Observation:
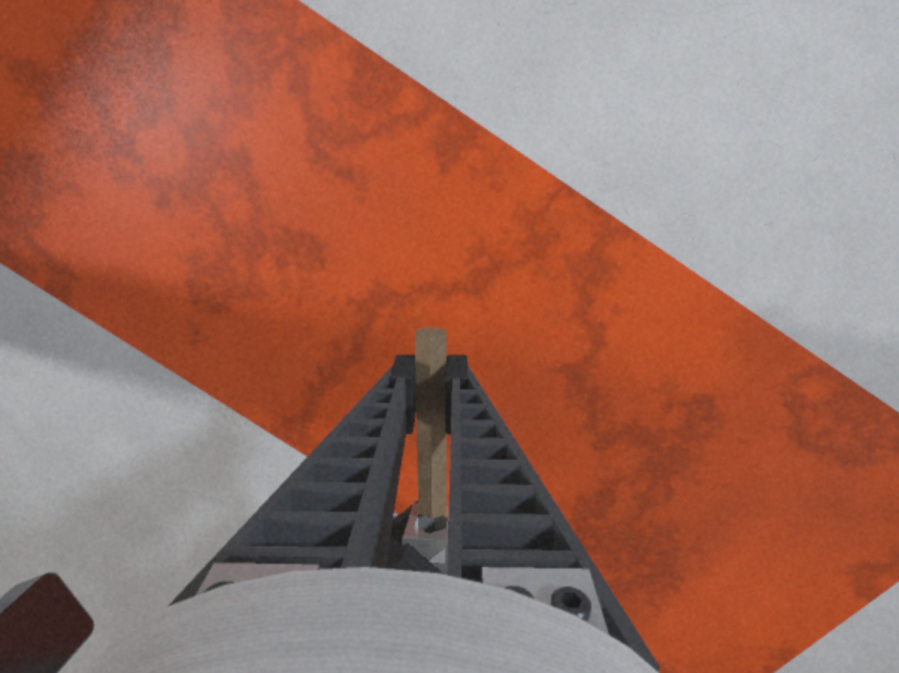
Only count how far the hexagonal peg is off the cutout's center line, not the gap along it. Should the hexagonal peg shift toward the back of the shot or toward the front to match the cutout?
Toward the front

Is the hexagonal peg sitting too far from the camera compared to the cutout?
Yes

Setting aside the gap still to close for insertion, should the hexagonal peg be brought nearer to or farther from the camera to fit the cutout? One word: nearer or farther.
nearer

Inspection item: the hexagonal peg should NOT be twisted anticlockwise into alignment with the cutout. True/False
True

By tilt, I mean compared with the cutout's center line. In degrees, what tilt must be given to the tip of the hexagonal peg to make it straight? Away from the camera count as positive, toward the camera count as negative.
+3°

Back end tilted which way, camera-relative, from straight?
Away from the camera.

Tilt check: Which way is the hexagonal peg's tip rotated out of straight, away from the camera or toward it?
The tip is rotated 3° toward the camera.
